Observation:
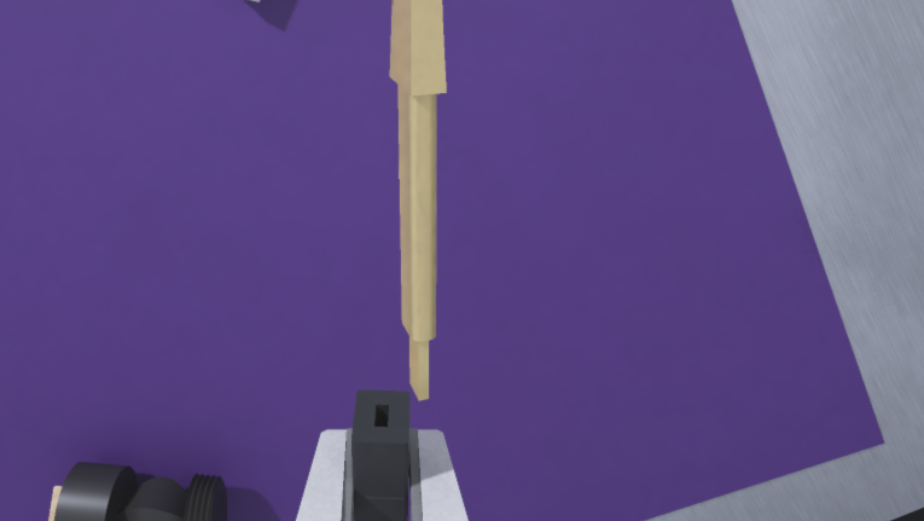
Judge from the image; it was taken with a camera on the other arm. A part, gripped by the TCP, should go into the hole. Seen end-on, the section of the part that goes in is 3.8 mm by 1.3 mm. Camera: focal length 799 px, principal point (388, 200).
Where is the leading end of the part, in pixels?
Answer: (419, 391)

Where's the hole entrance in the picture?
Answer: (381, 415)

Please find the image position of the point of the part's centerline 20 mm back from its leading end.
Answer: (418, 251)

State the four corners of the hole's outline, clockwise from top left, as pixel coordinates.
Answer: (376, 404), (389, 404), (387, 427), (374, 426)

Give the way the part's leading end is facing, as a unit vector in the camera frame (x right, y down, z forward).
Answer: [0.02, 0.92, 0.39]

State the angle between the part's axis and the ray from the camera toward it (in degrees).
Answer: 53

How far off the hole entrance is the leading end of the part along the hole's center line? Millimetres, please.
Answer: 10.4 mm

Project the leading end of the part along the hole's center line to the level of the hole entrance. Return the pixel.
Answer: (417, 450)

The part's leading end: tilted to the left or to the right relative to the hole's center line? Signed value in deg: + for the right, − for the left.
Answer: 1

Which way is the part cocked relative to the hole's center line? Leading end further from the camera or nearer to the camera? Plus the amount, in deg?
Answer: 6 degrees nearer

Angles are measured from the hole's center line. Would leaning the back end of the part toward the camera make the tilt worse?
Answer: No

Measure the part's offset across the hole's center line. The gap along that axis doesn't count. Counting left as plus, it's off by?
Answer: -5.0 mm

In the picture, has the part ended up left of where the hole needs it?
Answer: No

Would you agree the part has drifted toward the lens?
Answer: Yes

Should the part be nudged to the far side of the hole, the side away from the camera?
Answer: Yes

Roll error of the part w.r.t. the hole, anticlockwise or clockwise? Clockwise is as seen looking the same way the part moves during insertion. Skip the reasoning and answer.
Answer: Anticlockwise

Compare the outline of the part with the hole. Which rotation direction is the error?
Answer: Counterclockwise

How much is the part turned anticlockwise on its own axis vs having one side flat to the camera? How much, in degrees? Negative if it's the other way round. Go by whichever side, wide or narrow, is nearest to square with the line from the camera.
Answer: 17
